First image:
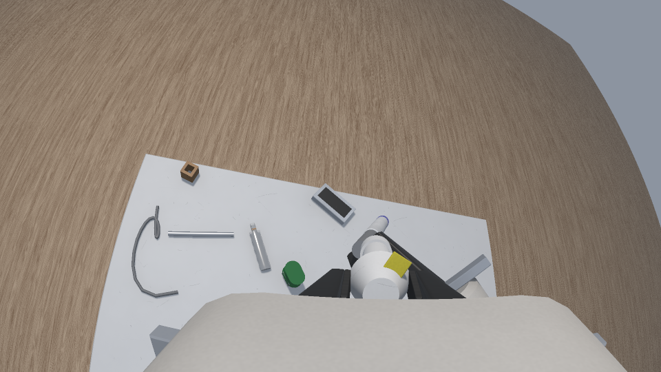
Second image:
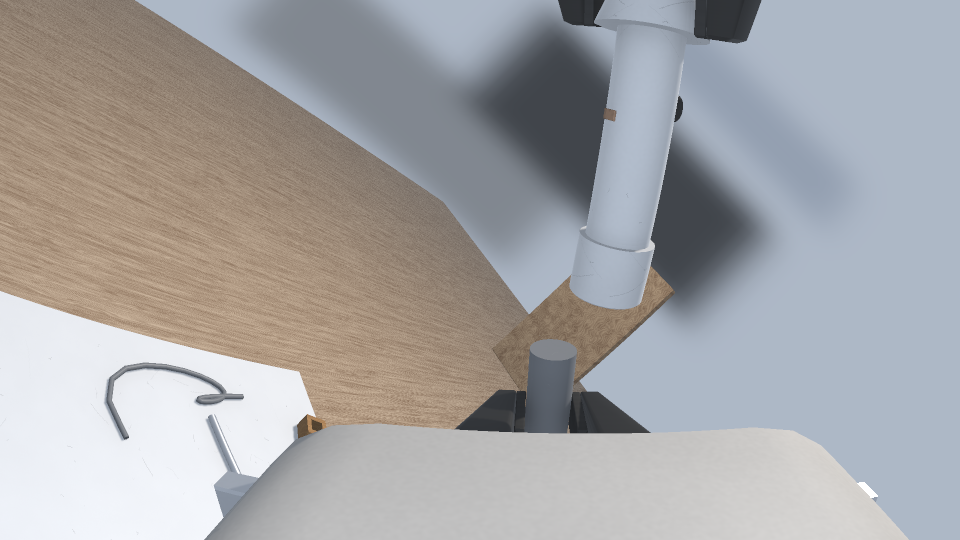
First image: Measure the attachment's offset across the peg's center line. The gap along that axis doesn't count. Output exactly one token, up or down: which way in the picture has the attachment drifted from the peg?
up
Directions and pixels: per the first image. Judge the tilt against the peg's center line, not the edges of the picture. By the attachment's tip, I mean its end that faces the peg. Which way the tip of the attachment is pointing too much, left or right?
It points too much to the left.
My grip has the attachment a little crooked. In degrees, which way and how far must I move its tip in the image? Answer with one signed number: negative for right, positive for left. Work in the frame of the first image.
-8°
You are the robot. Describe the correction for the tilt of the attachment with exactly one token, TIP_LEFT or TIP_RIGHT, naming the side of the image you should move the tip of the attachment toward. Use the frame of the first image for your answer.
TIP_RIGHT
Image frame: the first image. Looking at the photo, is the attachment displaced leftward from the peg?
No
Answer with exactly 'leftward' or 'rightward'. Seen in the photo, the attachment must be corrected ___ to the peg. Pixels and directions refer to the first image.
leftward
